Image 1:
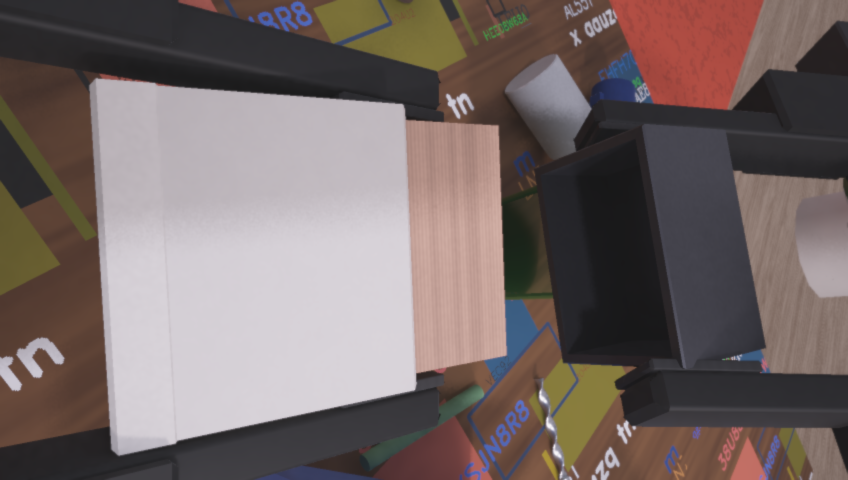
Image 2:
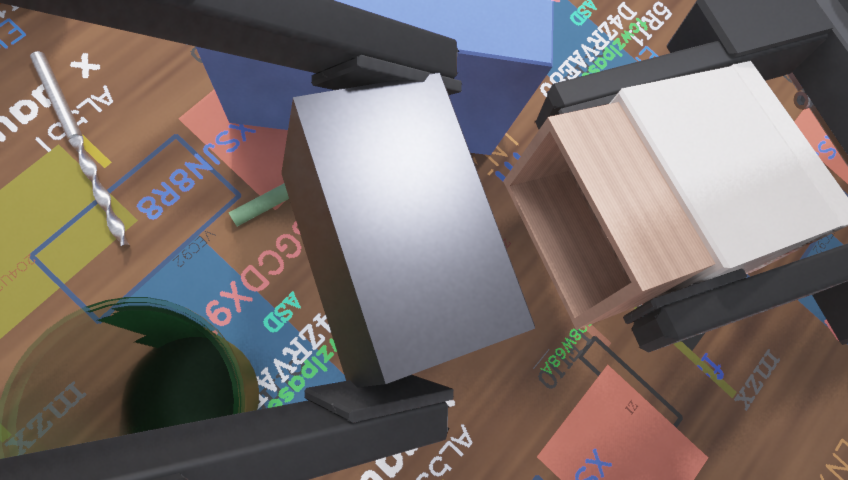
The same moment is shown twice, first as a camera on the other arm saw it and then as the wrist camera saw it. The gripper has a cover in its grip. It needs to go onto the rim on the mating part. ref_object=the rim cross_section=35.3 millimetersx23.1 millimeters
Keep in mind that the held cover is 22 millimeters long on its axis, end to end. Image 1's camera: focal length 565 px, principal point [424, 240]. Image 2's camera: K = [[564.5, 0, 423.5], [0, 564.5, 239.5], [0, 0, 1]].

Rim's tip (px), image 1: [460, 240]
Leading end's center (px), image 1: [598, 255]
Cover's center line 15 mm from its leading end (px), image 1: [653, 250]
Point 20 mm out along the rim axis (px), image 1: [548, 234]
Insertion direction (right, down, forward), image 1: [-0.87, 0.05, -0.50]
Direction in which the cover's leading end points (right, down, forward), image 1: [-0.87, 0.05, -0.50]
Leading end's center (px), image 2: [454, 223]
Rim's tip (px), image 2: [562, 228]
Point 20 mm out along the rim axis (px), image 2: [471, 255]
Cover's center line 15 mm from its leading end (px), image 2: [369, 246]
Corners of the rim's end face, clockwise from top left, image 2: [548, 117], [642, 291], [576, 329], [503, 181]
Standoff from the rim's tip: 24.4 mm
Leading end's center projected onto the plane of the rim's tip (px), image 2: [573, 190]
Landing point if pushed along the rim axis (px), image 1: [489, 265]
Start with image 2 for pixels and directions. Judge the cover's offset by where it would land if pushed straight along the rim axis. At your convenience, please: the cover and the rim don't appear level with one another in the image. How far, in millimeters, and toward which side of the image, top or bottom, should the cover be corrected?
Toward the bottom, 6.2 mm
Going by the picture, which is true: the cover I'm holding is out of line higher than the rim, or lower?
higher
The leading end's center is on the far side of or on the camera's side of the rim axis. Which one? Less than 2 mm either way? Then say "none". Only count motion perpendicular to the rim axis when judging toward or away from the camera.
Camera's side
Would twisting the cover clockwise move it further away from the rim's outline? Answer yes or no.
Yes
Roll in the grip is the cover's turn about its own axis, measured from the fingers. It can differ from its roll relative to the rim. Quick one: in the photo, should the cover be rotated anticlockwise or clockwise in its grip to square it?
It should be rotated clockwise in its grip.
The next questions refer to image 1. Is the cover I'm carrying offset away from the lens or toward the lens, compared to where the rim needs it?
It's offset toward the lens.
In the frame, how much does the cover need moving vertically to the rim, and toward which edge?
4.4 mm, toward the top edge
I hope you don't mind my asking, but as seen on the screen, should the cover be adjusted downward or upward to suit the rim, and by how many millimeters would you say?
Upward, 4.4 mm
